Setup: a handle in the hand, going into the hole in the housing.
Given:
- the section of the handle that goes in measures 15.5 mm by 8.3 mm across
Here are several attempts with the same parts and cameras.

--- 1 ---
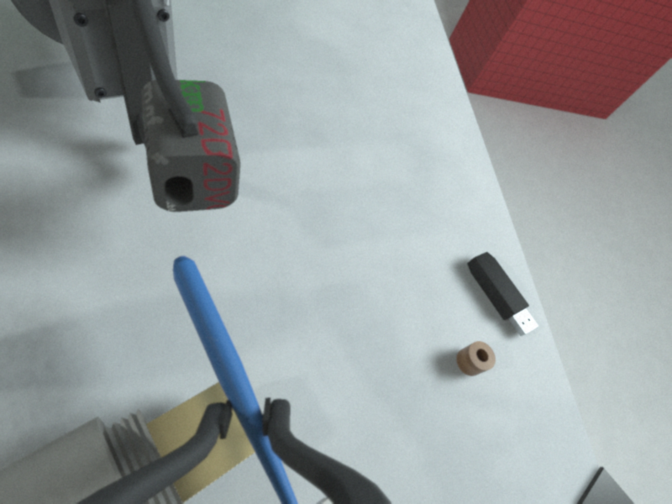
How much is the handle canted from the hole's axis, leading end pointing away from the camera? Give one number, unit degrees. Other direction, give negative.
-1.0
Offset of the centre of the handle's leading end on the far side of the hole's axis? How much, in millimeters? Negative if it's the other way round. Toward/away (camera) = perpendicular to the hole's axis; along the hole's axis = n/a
16
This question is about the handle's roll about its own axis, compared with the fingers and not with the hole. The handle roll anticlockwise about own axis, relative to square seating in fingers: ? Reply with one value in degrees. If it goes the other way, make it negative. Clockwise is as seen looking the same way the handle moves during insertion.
-13.1
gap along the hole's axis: 22 mm

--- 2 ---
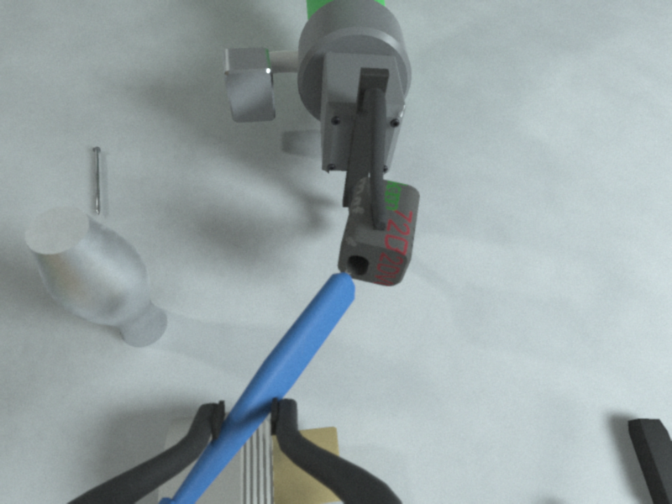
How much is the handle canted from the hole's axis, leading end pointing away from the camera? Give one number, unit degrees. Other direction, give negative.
1.0
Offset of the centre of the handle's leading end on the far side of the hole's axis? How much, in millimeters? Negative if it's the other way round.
-17
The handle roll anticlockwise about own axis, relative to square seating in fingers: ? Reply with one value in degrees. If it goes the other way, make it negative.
30.8
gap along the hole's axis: 19 mm

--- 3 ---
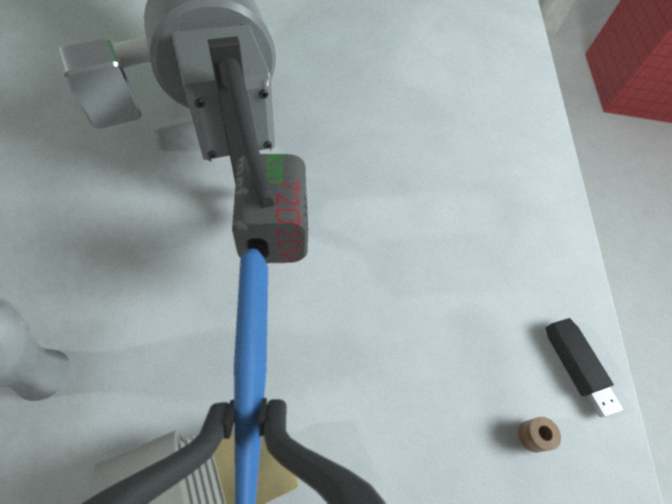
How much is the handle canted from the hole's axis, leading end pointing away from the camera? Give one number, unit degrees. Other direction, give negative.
0.0
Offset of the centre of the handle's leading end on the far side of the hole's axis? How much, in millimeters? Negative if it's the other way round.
-10
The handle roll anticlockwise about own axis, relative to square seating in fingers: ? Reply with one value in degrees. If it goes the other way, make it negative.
19.3
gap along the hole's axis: 9 mm

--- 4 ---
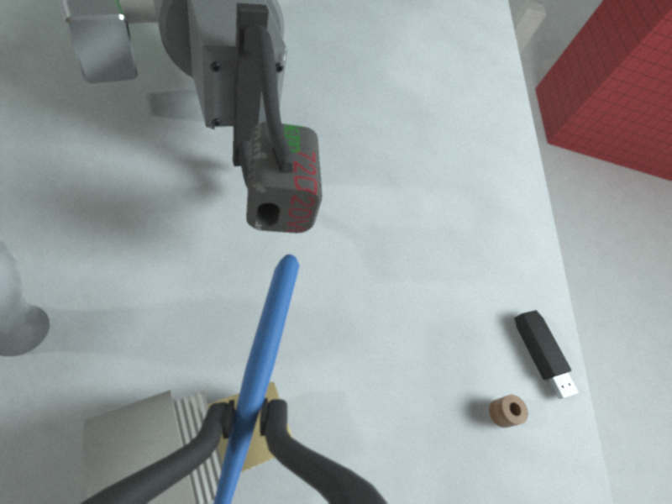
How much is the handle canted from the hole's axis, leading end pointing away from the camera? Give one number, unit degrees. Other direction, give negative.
1.3
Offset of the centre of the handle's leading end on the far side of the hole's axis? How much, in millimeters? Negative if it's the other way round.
-2
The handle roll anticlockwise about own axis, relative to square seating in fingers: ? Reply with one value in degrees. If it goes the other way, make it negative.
-19.8
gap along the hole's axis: 25 mm

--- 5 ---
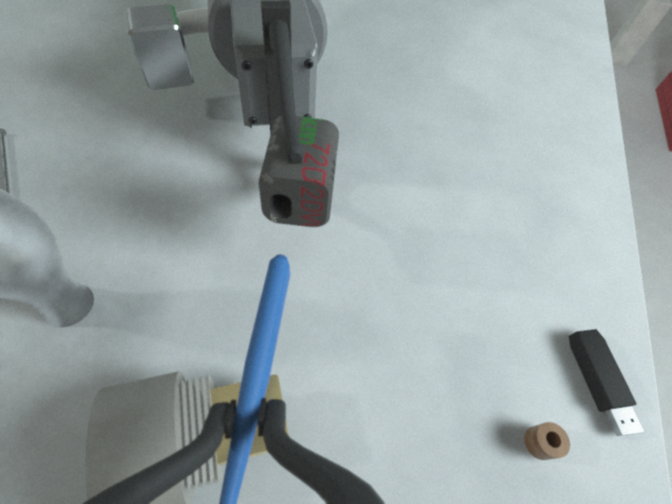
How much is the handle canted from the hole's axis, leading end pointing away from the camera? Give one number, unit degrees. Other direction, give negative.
2.2
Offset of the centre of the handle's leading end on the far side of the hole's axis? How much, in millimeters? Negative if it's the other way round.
2
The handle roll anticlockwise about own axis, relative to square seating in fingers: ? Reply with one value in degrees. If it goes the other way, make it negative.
2.0
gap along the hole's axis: 27 mm

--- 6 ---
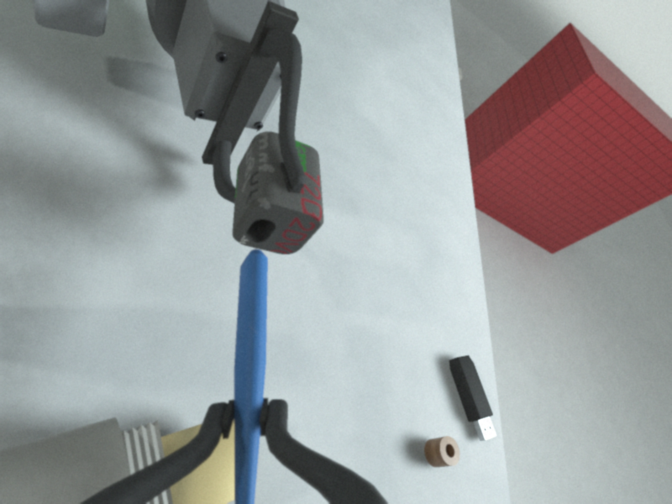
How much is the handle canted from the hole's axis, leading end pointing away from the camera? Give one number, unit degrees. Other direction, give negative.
0.0
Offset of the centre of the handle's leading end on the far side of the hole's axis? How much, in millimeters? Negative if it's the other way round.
4
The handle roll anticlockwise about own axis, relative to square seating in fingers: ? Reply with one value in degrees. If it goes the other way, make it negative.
-27.6
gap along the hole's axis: 9 mm

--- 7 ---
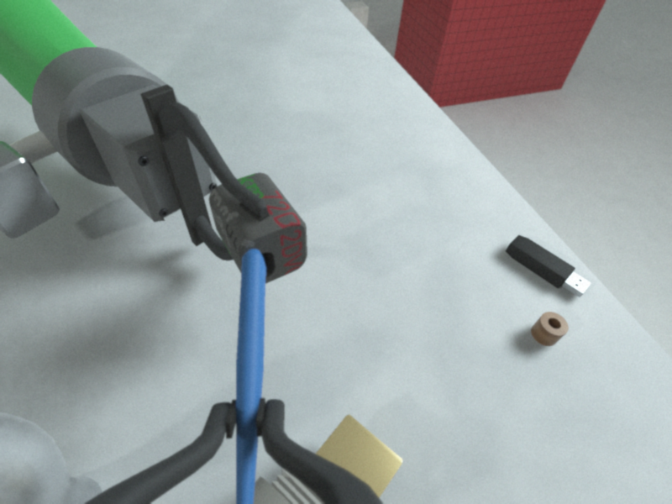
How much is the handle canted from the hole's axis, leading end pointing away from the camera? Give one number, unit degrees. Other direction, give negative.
-2.8
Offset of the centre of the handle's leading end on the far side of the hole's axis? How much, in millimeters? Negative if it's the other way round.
-15
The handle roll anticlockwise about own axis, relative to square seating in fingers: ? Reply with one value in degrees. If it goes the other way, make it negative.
4.1
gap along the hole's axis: 4 mm

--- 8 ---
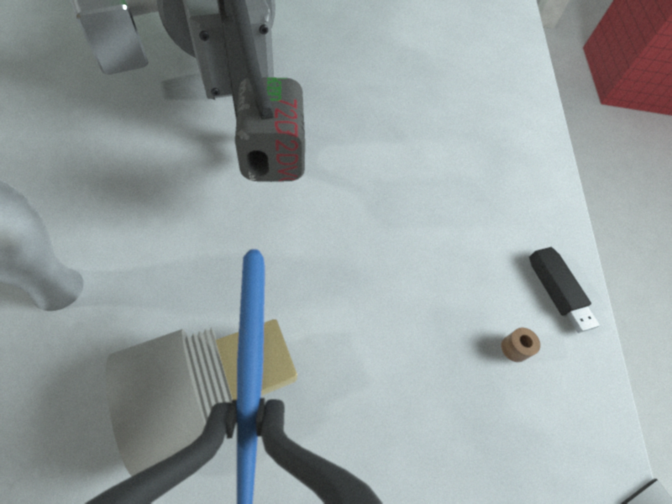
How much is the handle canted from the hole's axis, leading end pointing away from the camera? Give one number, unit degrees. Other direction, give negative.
0.0
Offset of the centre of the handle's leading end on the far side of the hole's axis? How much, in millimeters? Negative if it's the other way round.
0
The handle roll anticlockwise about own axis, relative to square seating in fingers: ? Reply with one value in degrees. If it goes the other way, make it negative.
0.0
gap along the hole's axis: 52 mm
